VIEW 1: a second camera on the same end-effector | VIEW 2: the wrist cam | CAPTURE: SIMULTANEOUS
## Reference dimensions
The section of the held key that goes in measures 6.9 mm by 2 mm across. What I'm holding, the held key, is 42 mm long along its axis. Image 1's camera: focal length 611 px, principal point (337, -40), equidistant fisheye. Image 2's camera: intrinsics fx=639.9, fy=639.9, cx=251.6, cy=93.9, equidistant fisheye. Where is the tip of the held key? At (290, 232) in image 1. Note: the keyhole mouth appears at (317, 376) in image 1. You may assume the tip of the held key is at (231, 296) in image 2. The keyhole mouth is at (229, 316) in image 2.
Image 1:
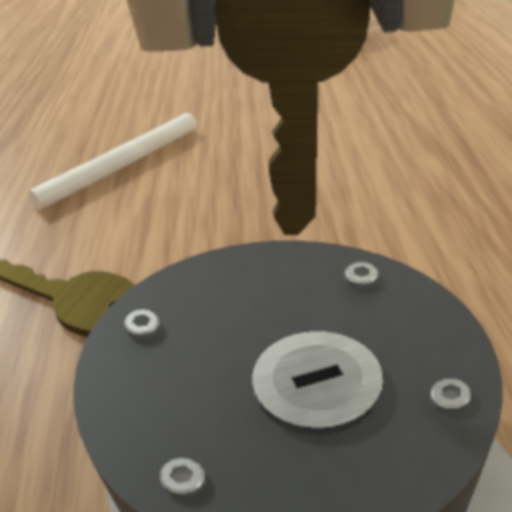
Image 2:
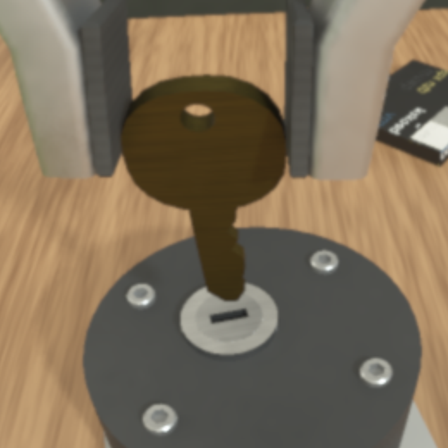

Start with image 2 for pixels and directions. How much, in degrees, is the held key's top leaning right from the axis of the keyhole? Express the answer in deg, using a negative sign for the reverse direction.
-3
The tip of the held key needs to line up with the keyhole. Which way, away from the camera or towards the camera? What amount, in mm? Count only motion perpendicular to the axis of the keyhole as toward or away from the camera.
12.3 mm away
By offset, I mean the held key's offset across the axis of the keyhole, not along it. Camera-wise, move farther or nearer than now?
Farther
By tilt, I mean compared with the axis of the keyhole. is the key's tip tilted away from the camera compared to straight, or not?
yes
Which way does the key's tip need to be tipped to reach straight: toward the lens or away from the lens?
Toward the lens, by 9°.
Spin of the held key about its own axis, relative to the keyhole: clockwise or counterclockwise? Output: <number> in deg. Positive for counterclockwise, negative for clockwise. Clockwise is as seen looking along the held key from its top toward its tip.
-13
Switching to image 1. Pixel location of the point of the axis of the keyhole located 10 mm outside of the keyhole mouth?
(316, 333)
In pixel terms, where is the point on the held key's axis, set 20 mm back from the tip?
(291, 100)
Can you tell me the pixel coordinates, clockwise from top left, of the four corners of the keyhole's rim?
(290, 377), (337, 364), (344, 375), (296, 389)
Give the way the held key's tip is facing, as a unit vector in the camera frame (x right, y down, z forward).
[-0.03, 1.00, 0.07]
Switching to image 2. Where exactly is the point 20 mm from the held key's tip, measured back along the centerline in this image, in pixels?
(216, 214)
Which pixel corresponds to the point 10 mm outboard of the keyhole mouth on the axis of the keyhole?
(225, 280)
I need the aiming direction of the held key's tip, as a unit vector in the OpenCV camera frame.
[0.08, 0.78, 0.62]
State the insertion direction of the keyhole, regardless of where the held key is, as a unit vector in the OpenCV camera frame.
[0.04, 0.87, 0.49]
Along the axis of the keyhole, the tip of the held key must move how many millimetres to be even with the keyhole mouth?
19.0 mm
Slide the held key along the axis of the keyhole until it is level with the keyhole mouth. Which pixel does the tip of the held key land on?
(237, 366)
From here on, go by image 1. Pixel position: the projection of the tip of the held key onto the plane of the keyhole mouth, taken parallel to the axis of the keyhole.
(294, 320)
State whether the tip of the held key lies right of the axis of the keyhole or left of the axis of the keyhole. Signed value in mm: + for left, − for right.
3.2
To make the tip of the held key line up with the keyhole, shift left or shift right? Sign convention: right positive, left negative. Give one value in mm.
3.2
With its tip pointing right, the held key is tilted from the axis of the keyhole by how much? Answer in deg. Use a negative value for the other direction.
-1
